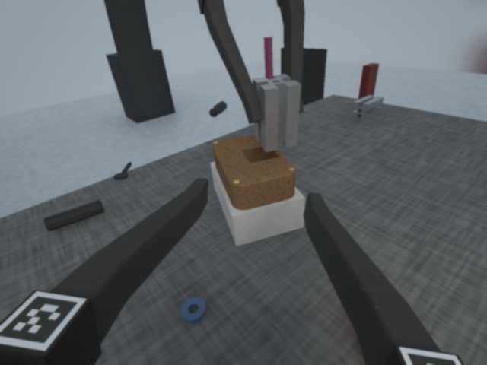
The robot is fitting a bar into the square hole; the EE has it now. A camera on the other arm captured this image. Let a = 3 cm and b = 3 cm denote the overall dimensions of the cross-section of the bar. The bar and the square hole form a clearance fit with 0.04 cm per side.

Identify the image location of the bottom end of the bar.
[275, 140]
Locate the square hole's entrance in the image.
[260, 153]
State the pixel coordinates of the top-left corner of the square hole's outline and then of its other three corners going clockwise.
[241, 150], [268, 145], [280, 156], [250, 163]
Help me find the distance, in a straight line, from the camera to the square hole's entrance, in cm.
27.2 cm
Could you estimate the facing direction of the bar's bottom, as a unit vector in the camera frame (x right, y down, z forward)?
[0.05, 0.78, 0.62]
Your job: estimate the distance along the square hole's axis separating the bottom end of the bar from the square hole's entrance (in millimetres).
19.2 mm
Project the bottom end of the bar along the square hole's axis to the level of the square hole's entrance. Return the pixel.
[275, 159]
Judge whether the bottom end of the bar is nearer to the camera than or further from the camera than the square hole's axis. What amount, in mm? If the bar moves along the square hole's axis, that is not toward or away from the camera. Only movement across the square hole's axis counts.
Unclear from this view: probably between 18.0 mm nearer and 8.0 mm nearer. A closer look or another angle would help.
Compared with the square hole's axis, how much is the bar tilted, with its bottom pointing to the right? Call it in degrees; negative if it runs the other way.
-1
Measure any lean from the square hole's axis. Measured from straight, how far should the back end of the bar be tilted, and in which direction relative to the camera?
6°, away from the camera
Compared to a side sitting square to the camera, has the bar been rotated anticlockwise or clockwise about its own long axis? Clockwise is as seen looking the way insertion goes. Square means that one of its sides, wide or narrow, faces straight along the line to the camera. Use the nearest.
Anticlockwise
